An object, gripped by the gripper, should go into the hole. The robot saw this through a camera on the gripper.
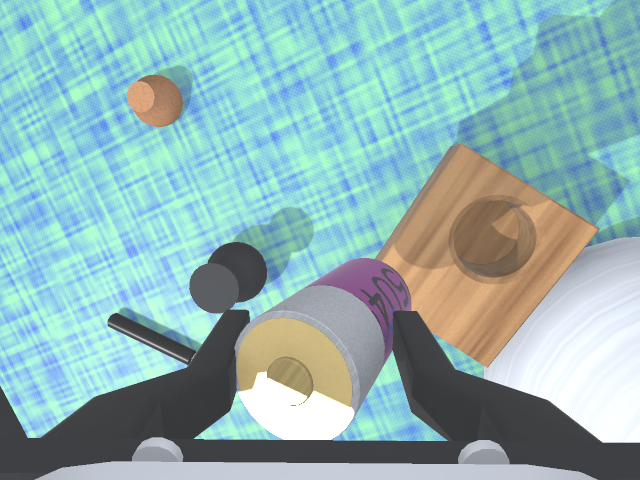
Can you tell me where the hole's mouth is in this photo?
(495, 240)
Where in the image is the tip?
(367, 301)
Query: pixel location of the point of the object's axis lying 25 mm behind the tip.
(337, 331)
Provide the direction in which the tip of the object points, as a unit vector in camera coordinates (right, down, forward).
[0.38, -0.15, 0.91]
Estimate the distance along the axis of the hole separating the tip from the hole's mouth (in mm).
31 mm
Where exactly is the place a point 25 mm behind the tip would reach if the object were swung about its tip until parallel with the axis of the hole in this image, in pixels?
(361, 335)
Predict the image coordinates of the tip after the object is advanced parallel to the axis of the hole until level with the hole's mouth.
(371, 274)
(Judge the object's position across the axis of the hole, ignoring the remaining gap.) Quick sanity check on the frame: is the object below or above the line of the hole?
Below
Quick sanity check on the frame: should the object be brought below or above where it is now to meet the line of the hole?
Above
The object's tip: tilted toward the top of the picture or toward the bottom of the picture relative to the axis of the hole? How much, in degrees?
down, 1°
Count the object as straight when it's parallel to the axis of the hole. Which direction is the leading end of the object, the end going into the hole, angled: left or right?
right
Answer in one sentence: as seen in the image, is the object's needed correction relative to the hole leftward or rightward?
Its needed correction is rightward.
